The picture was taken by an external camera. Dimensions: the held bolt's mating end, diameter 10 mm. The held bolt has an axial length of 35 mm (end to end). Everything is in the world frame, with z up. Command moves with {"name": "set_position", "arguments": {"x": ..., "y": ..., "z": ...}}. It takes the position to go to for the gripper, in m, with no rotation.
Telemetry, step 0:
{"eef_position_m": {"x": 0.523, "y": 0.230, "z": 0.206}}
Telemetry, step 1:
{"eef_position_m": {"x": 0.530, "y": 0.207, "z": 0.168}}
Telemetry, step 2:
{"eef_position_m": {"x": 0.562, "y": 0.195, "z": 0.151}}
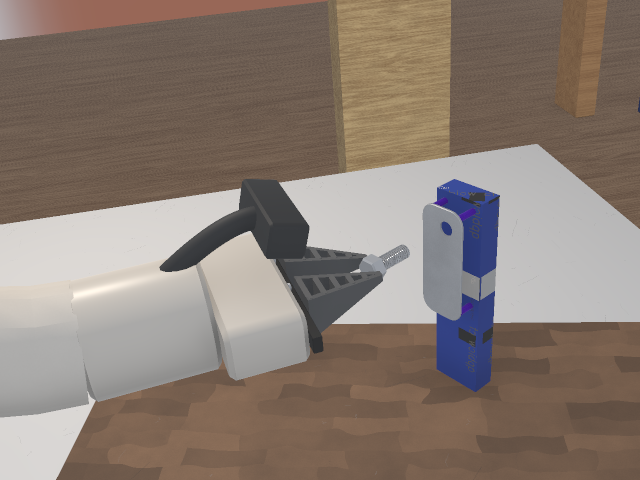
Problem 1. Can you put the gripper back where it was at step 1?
{"name": "set_position", "arguments": {"x": 0.530, "y": 0.207, "z": 0.168}}
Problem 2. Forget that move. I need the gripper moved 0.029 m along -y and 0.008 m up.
{"name": "set_position", "arguments": {"x": 0.562, "y": 0.166, "z": 0.159}}
